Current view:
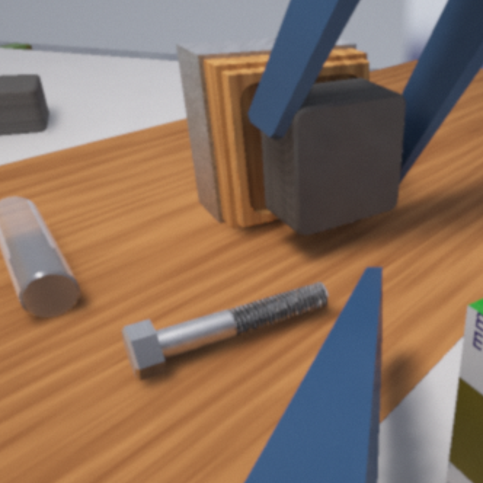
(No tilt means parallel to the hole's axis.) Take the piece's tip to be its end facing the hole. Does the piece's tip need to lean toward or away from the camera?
It needs to lean away from the camera.

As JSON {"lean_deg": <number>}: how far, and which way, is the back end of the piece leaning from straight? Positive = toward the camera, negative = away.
{"lean_deg": -5.1}

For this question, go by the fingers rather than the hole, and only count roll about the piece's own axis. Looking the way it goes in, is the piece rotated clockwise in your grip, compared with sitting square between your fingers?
No

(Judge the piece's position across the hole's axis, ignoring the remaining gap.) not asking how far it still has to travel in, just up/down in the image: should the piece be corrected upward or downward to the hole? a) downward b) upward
a

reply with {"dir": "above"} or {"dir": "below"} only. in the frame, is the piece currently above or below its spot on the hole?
{"dir": "above"}

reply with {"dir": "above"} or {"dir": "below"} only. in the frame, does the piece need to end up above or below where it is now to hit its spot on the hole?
{"dir": "below"}
